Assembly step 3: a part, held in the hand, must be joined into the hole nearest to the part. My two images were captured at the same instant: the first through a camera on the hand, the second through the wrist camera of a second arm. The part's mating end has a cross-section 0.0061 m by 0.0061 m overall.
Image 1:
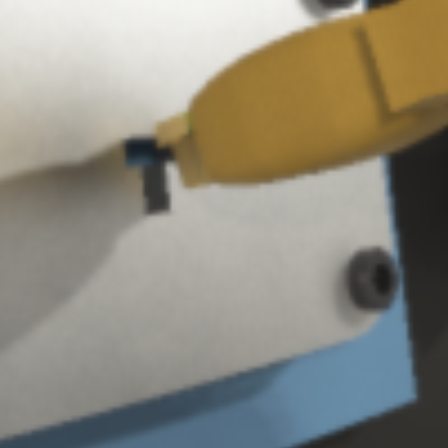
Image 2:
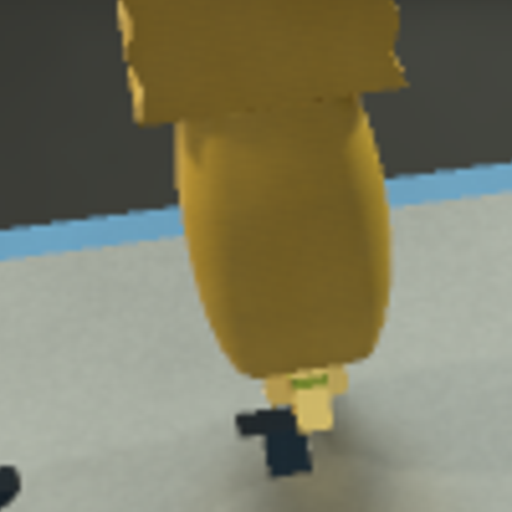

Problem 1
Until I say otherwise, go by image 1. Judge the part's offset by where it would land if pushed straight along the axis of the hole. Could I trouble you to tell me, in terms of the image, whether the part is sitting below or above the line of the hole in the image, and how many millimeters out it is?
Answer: Above, 1.4 mm

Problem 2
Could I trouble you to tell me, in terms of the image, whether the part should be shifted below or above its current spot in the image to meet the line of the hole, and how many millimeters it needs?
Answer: Below, 1.4 mm

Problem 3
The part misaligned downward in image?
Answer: No

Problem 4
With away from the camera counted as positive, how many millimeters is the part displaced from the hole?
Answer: 2.2 mm

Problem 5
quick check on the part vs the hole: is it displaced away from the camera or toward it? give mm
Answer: away from the camera, 2.2 mm

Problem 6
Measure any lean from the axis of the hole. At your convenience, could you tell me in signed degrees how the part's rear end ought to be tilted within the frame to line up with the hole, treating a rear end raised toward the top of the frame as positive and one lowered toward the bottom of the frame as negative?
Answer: -11°

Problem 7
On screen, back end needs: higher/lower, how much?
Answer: Lower, 11°
